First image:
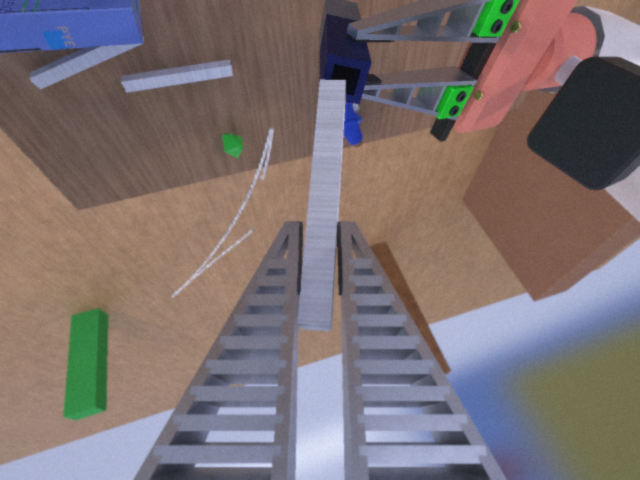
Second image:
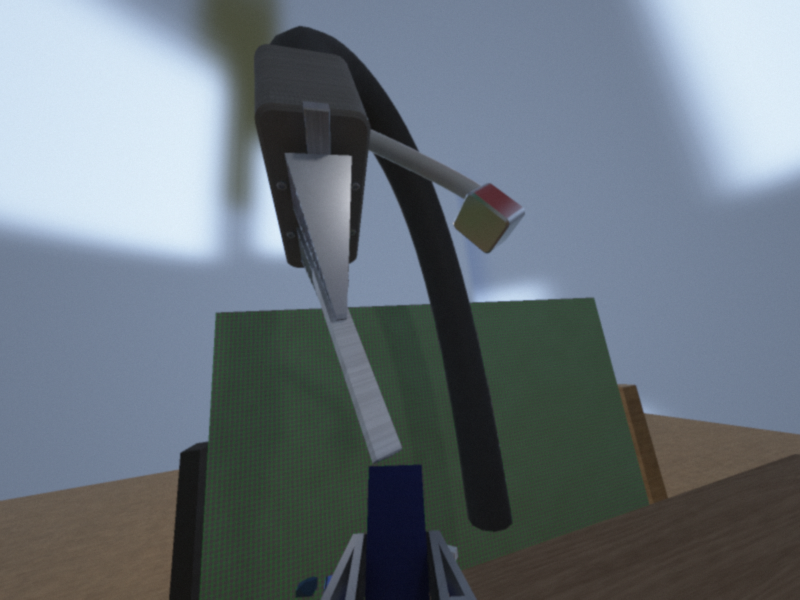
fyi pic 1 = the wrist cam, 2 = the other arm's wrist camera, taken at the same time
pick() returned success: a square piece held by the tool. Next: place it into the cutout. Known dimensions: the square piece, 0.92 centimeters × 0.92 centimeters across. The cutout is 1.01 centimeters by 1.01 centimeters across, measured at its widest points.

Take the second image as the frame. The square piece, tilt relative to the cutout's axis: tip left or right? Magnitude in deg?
22° right
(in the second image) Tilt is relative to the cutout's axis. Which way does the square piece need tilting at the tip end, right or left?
Left
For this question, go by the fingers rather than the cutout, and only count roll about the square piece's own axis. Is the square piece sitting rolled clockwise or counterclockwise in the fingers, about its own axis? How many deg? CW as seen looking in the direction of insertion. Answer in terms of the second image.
4° counterclockwise
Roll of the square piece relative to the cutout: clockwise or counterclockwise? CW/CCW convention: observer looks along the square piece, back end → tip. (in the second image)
counterclockwise
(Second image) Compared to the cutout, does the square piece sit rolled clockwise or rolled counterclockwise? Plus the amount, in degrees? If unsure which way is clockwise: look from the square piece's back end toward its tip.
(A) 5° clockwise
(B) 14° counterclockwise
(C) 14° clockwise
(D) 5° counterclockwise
B
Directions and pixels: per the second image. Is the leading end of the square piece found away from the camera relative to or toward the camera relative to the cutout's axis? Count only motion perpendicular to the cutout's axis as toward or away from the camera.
away
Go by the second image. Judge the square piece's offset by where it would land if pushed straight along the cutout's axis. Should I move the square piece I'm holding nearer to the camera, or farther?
I should move it nearer.
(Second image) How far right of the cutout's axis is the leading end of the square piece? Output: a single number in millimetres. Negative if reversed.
-3
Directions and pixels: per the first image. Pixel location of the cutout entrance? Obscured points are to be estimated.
(344, 80)
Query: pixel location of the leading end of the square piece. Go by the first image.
(333, 88)
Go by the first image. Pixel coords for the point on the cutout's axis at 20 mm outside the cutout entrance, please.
(347, 106)
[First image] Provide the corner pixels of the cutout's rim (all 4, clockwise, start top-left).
(334, 63), (361, 69), (354, 95), (328, 90)
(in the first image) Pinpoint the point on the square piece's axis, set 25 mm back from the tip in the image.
(328, 144)
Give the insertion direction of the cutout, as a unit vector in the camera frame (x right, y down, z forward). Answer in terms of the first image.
[0.00, -0.74, 0.67]
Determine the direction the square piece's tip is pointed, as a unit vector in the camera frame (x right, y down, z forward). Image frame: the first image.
[0.07, -0.93, 0.35]
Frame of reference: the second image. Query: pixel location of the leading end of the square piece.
(387, 457)
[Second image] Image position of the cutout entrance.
(395, 465)
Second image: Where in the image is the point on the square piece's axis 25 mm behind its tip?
(363, 389)
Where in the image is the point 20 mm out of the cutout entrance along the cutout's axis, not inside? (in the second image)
(394, 401)
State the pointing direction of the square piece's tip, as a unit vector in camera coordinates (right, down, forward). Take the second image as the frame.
[0.40, 0.78, -0.48]
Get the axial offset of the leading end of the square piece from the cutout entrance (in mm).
2
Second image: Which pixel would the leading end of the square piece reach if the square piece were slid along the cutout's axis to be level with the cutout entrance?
(387, 465)
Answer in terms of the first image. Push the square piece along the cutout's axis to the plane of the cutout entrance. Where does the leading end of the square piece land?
(333, 85)
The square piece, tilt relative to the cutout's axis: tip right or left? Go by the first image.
right
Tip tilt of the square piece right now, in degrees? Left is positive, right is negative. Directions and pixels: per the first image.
-7°
